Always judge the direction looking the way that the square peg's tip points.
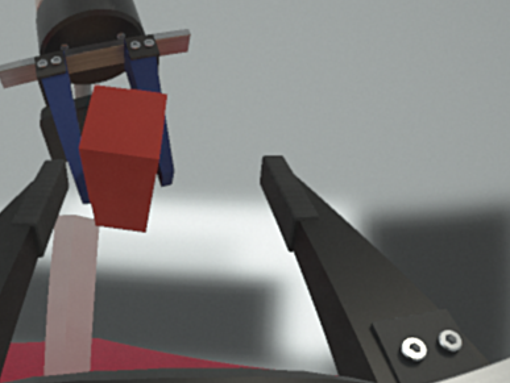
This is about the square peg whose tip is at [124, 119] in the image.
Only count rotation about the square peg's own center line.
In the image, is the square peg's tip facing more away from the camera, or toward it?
Toward

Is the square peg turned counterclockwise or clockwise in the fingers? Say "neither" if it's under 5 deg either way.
Counterclockwise
